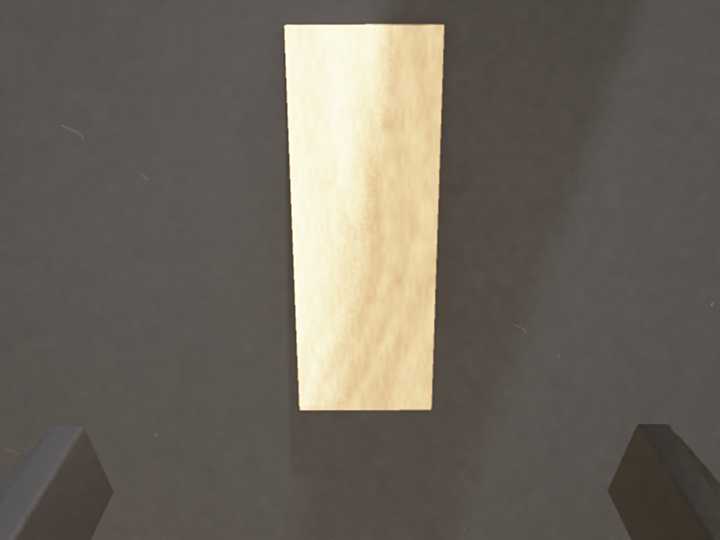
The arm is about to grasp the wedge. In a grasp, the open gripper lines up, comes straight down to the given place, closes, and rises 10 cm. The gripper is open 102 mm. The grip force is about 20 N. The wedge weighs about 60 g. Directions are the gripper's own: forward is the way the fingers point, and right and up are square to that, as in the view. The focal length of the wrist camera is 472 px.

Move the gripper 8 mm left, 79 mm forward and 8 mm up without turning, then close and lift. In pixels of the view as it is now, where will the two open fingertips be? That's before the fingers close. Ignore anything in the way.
(181, 238) and (490, 238)

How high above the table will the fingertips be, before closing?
9 mm

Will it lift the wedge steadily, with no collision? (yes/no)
yes
